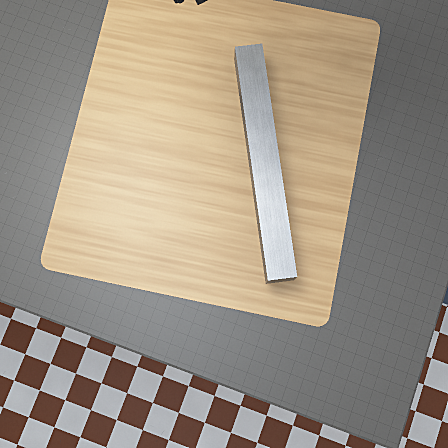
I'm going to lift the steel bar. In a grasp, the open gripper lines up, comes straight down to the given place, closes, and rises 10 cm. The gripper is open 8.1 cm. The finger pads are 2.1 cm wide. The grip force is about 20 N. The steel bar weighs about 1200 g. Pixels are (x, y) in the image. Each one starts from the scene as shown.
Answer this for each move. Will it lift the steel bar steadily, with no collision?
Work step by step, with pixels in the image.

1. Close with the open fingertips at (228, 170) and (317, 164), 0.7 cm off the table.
Way in: clear.
The fingers overlap it by 2.1 cm from their tips.
Width at the pads: 2.5 cm
Once gripped, the pads press on it head-on.
Weight: about 1200 g
Center of mass: (263, 162), 0.3 cm horizontally from the middle of where it's gripped
The pads can hold that.
Answer: Yes

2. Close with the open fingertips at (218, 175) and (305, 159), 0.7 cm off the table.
Way in: clear.
The fingers overlap it by 2.1 cm from their tips.
Width at the pads: 2.6 cm
Once gripped, the pads press on it head-on.
Weight: about 1200 g
Center of mass: (263, 162), 0.2 cm horizontally from the middle of where it's gripped
The pads can hold that.
Answer: Yes

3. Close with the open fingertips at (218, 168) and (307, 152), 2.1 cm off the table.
Way in: clear.
The fingers overlap it by 0.7 cm from their tips.
Width at the pads: 2.6 cm
Once gripped, the pads press on it head-on.
Weight: about 1200 g
Center of mass: (263, 162), 0.1 cm horizontally from the middle of where it's gripped
The pads can hold that.
Answer: Yes

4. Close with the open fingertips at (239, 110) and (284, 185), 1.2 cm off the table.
Way in: a finger hits the steel bar at (276, 186).
Answer: No

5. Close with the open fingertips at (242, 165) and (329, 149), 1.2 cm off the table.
Way in: clear.
The fingers overlap it by 1.5 cm from their tips.
Width at the pads: 2.5 cm
Once gripped, the pads press on it head-on.
Weight: about 1200 g
Center of mass: (263, 162), 0.1 cm horizontally from the middle of where it's gripped
The pads can hold that.
Answer: Yes
